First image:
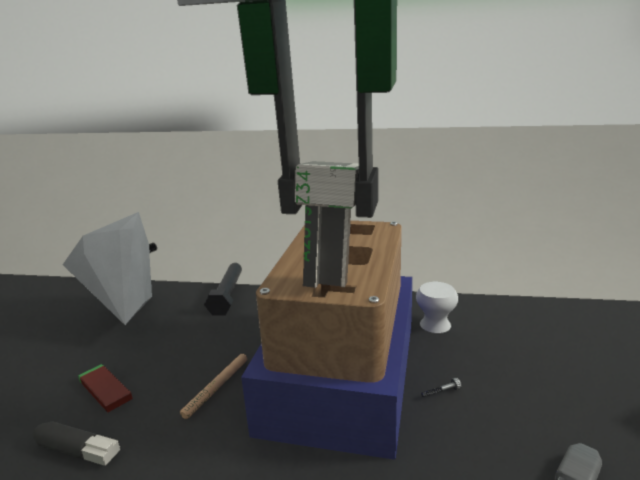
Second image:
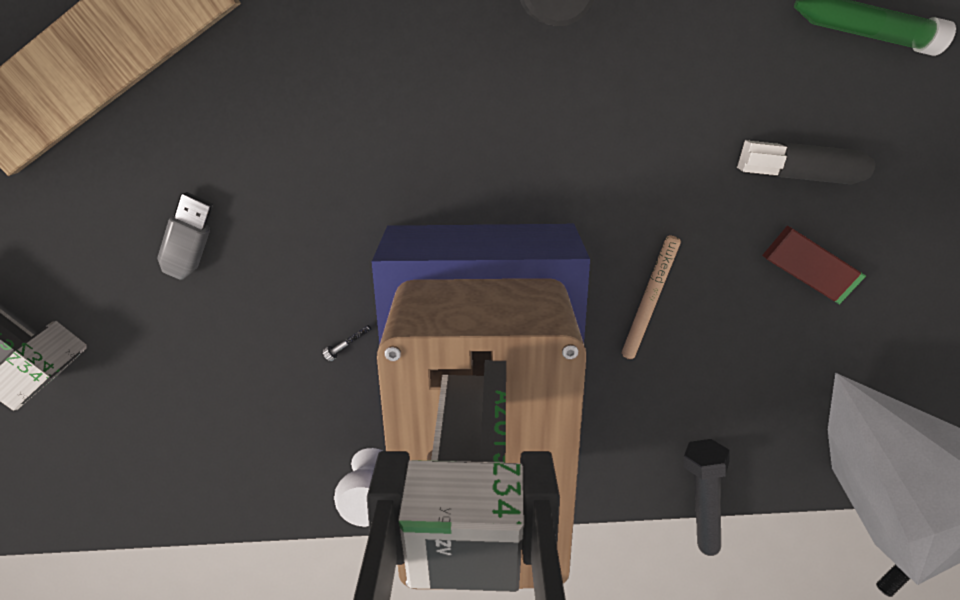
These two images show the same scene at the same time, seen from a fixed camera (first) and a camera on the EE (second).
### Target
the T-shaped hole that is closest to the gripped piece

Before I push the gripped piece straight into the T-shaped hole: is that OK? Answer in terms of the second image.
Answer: No. Tilt the gripped piece's rear end 2° to the right and 10° toward the viewer, pivoting on its tip. Move the gripped piece 4.2 mm to the left. Then slide it straight in.
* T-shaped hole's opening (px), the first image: [335, 287]
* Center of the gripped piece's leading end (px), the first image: [326, 282]
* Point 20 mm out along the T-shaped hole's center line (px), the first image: [333, 253]
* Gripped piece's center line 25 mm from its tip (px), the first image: [328, 236]
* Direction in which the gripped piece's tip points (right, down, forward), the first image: [-0.04, 0.97, 0.23]
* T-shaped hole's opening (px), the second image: [461, 379]
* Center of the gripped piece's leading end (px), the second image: [474, 383]
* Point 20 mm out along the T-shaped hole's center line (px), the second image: [459, 415]
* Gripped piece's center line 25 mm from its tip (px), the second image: [470, 443]
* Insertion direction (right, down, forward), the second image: [0.00, -0.43, 0.90]
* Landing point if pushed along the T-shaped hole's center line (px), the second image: [474, 378]
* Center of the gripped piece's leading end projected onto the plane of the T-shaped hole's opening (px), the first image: [327, 287]
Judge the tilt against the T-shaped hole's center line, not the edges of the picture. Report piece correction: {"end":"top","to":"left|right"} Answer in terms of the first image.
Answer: {"end":"top","to":"left"}
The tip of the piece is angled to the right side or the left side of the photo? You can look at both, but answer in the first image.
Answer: It is angled to the left side.
